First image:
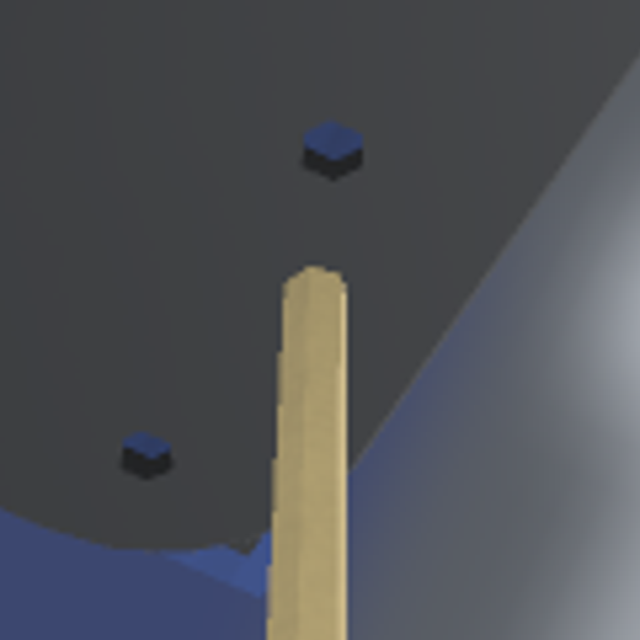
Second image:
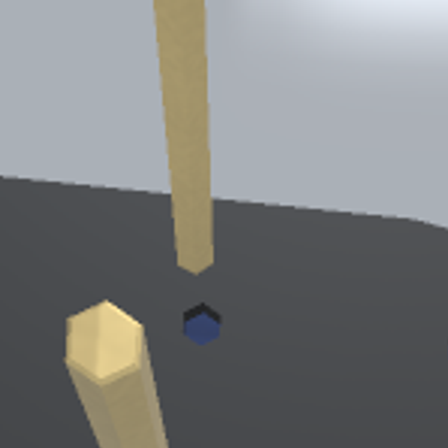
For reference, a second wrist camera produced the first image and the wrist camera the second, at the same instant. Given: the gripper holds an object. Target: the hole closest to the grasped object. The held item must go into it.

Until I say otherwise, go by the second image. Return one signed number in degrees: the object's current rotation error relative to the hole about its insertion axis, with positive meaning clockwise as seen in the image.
-9
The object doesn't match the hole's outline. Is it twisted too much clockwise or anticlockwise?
anticlockwise
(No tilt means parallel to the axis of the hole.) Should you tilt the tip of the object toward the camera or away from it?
away
